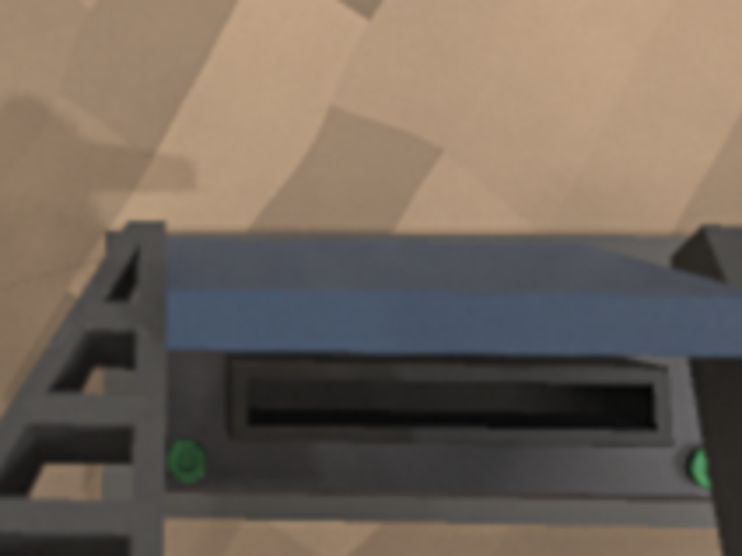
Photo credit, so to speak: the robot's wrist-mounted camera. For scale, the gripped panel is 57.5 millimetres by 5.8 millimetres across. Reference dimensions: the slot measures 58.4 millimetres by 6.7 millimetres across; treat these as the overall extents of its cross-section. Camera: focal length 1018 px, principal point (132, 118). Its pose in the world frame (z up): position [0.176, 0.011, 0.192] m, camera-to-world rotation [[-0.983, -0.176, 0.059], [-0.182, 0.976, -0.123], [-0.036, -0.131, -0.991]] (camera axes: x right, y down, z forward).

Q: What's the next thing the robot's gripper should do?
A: Tilt the gripped panel's rear end 7.3 degrees toward the top of the picture, pivoting on its leading end. Move the gripped panel 12 mm to the right and 20 mm toward the bottom of the picture. Then slide it straight in.

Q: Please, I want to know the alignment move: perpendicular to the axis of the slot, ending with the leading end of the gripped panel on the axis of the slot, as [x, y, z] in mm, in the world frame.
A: [-15.4, 17.8, 0.0]

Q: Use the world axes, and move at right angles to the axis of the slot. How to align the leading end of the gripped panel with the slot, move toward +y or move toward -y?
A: +y

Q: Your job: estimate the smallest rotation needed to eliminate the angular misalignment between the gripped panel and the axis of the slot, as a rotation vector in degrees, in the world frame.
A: [7, 1, 0]

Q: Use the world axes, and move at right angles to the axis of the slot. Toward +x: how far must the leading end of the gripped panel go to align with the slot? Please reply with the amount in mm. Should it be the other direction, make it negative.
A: -15

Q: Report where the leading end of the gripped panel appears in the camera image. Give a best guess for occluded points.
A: (374, 262)

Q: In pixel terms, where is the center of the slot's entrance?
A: (449, 404)

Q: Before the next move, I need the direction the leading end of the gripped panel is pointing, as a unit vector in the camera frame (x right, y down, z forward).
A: [0.03, 0.00, 1.00]

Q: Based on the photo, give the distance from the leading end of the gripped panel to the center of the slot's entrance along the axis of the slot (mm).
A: 9 mm

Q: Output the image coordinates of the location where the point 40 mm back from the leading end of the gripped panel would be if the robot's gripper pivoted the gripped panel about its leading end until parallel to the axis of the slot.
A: (453, 266)

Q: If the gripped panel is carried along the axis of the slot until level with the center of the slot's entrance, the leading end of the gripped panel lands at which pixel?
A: (362, 262)

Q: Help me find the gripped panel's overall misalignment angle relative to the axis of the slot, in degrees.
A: 7.3 degrees
